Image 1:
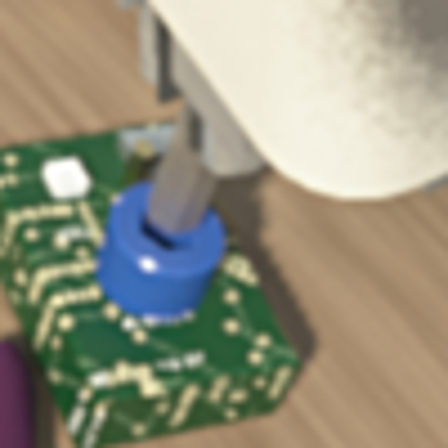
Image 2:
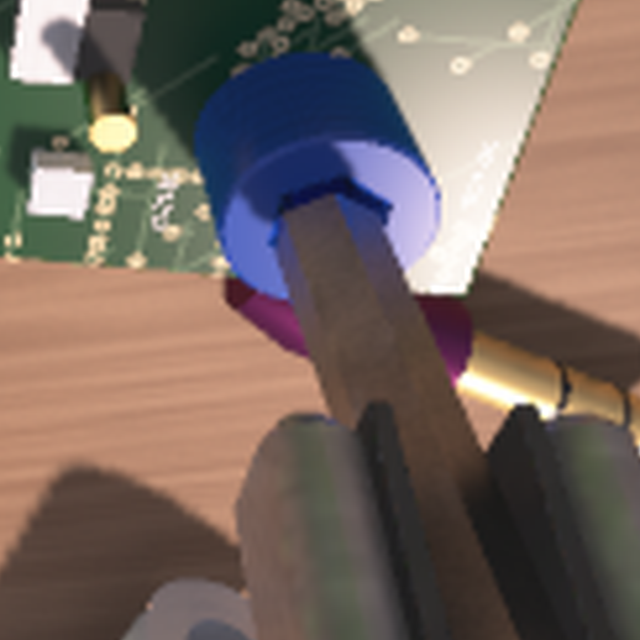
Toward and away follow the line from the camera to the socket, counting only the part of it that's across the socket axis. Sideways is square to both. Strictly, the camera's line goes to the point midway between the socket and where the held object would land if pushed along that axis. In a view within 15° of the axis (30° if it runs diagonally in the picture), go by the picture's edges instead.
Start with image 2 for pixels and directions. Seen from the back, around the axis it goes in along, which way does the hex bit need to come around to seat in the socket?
Clockwise
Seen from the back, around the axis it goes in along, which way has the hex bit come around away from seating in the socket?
Counterclockwise
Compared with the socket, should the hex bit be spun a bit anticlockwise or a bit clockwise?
clockwise
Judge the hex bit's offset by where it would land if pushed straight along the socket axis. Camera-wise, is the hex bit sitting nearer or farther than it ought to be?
nearer
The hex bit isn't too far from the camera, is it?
No, it isn't.
